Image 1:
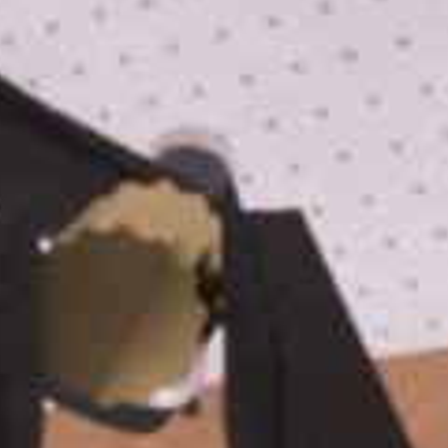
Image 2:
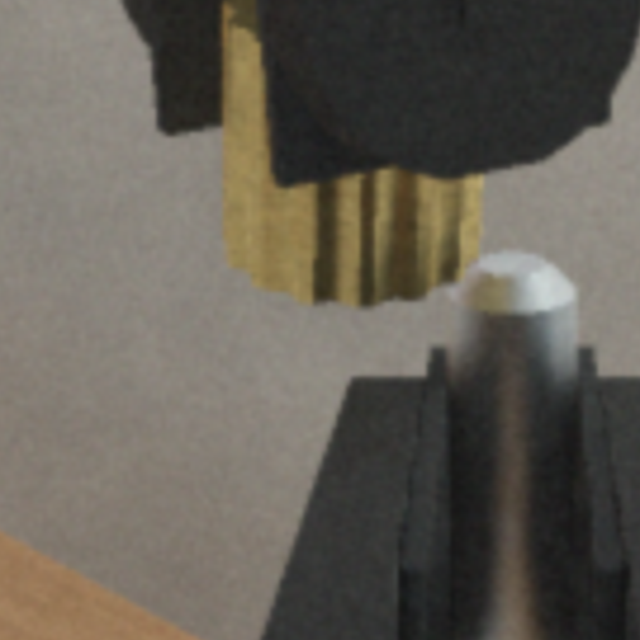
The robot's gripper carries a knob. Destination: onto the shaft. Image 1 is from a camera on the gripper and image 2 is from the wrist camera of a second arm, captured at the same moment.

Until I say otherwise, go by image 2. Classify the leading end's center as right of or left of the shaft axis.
Left
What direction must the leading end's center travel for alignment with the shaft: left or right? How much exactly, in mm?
Right, 10 mm
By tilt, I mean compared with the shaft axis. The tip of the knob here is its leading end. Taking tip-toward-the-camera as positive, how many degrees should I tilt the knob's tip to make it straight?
9 degrees
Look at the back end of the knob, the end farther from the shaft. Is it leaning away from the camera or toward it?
Toward it
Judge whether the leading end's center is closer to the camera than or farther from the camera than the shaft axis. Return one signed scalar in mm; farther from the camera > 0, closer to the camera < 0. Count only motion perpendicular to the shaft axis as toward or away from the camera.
-5
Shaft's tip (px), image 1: (161, 372)
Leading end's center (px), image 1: (155, 264)
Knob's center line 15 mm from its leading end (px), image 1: (114, 316)
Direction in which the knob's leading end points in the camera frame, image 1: [0.22, -0.13, 0.97]
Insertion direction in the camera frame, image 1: [0.06, -0.17, 0.98]
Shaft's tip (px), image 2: (511, 263)
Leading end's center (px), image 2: (351, 246)
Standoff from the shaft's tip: 3 mm
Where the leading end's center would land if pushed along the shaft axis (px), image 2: (352, 295)
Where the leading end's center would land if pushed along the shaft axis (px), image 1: (156, 253)
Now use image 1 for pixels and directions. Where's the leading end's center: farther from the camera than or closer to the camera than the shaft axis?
Closer
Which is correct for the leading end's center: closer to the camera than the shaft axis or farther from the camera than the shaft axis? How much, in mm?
Closer, 11 mm
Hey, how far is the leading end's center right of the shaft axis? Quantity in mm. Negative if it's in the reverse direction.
-2
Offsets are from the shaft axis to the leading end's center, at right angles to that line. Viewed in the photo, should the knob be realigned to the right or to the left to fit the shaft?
Right
